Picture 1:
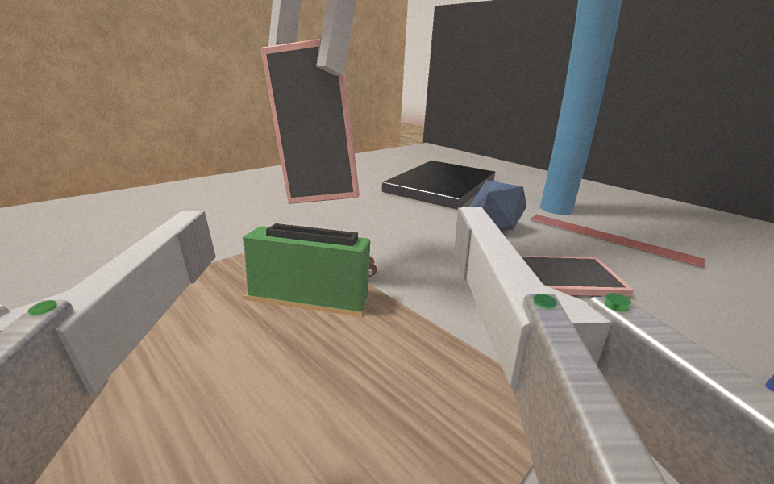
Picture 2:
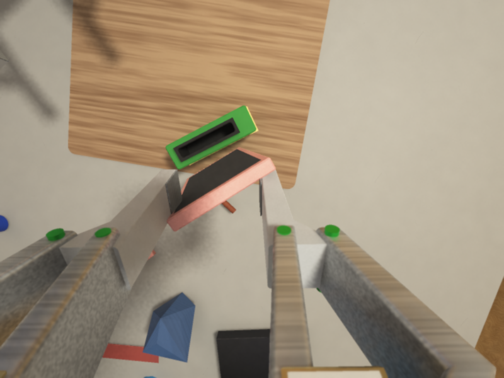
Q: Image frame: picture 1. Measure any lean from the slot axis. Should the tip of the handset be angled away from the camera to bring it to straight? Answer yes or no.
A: yes

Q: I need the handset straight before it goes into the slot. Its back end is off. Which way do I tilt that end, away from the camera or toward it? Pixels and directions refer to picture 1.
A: Toward the camera.

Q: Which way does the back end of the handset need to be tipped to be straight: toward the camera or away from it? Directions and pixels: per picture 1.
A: The back end needs to be tipped toward the camera.

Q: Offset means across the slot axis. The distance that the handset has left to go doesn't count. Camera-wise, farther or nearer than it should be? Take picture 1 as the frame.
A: Farther

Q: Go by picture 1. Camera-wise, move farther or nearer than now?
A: Nearer

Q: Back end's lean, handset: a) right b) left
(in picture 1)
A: b

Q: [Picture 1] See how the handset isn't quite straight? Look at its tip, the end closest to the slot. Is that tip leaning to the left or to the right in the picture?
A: Right

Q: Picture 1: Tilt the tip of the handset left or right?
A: Left

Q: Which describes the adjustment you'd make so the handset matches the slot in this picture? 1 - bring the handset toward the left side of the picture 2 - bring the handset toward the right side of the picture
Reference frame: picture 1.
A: 1
